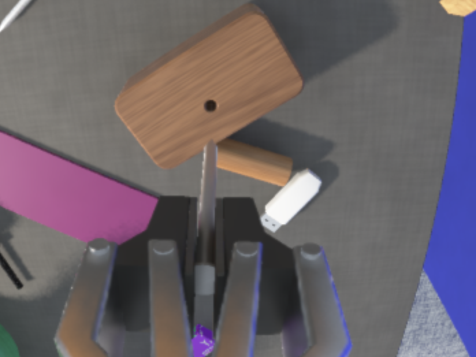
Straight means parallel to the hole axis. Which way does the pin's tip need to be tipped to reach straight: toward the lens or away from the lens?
Away from the lens, by 4°.
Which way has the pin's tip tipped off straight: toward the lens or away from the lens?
Toward the lens, by 4°.
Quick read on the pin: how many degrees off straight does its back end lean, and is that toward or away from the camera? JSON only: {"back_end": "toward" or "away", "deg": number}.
{"back_end": "away", "deg": 4}
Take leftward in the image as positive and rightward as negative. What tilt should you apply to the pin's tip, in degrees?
2°
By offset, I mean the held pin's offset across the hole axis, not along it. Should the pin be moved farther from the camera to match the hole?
Yes
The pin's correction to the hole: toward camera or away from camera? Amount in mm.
Away from camera, 2 mm.
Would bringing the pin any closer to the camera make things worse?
Yes
